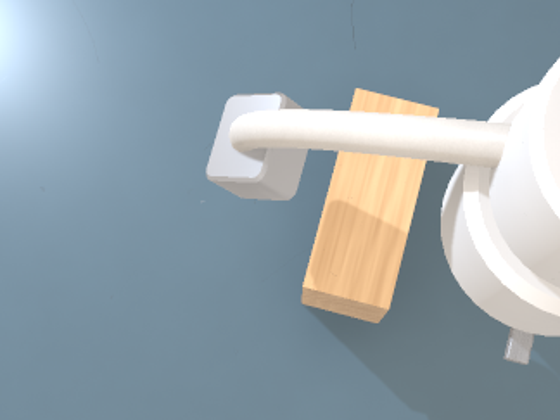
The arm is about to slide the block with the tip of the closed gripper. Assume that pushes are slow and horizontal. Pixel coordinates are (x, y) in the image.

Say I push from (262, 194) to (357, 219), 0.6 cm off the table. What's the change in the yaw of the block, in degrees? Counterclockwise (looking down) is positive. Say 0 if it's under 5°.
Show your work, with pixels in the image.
In the image, it goes mostly right.
The center of mass is at (367, 210). Projected to the push's height, it's at (363, 220).
The push's line passes through the center of mass.
Pushing right, through the center of mass, slides it with almost no turn.
Answer: 0
